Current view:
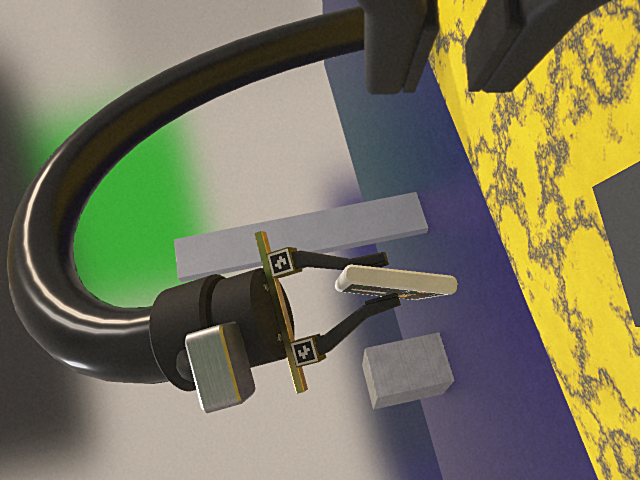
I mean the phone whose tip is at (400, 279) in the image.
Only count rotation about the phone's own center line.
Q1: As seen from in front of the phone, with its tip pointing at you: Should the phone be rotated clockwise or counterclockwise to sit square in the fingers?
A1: counterclockwise
